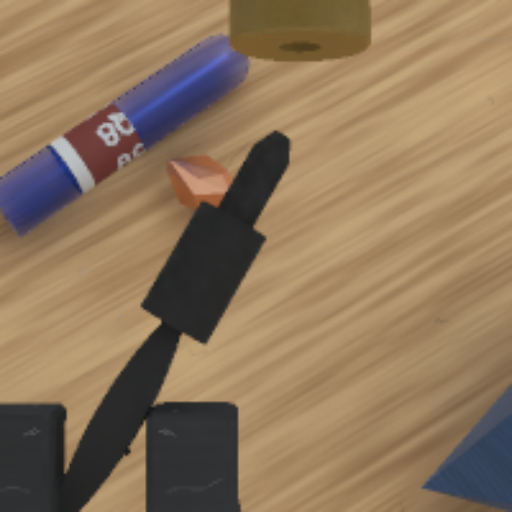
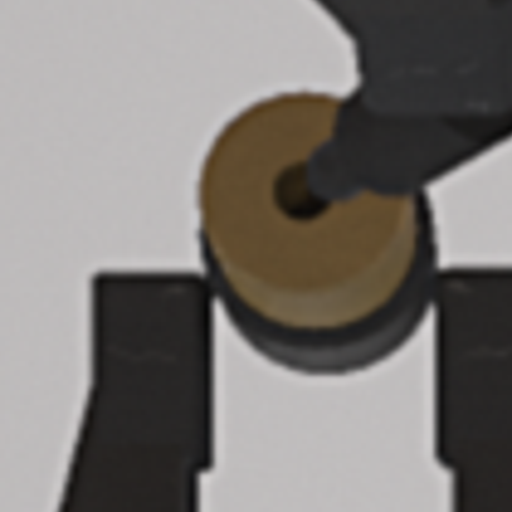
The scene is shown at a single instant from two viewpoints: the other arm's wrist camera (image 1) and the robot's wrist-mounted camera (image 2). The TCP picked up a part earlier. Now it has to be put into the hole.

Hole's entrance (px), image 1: x=300, y=47
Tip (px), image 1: x=282, y=135
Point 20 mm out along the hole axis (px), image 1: x=301, y=230
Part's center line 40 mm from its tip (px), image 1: x=86, y=475
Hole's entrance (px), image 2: x=303, y=191
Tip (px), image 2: x=320, y=182
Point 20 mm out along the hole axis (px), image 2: x=277, y=108
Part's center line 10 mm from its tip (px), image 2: x=385, y=141
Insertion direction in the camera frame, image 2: [-0.04, 0.17, 0.99]
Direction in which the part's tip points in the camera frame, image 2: [-0.53, 0.18, 0.83]
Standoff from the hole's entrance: 10.1 mm
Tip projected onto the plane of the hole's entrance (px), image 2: x=331, y=220
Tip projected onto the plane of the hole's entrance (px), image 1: x=282, y=42
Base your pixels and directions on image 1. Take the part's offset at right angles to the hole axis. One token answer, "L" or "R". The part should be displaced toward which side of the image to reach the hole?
R
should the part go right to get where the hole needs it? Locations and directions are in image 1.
yes
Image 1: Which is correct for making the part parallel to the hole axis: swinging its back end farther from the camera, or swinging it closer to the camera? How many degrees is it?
Closer, 1 degree
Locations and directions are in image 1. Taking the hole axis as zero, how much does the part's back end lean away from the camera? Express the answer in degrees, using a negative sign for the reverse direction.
1
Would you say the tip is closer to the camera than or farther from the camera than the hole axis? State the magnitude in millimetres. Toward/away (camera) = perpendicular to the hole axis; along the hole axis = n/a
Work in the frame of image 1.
Closer, 2.3 mm
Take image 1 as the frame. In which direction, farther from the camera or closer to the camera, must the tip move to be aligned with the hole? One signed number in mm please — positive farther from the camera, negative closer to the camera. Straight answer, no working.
2.3
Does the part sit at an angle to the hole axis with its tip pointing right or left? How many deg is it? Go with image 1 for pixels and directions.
Right, 30 degrees
